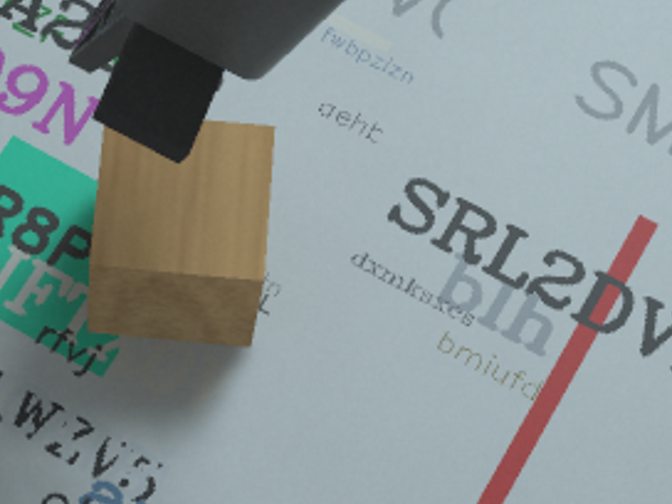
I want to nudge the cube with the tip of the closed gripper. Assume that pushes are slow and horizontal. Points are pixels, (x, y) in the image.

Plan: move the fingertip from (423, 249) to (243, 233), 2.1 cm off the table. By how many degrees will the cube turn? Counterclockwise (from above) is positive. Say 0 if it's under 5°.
0

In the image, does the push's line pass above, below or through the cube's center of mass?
Through it

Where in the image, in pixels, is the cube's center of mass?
(179, 231)
